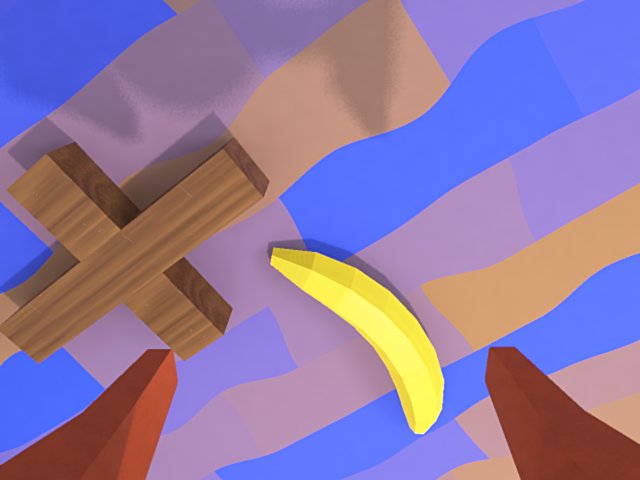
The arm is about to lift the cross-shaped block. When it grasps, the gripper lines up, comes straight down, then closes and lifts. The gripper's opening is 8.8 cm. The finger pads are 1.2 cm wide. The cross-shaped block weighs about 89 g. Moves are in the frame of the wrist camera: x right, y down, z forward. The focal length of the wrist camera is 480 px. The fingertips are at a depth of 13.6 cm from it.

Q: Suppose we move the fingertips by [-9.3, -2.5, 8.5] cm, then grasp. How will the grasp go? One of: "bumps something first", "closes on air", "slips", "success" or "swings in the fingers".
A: success
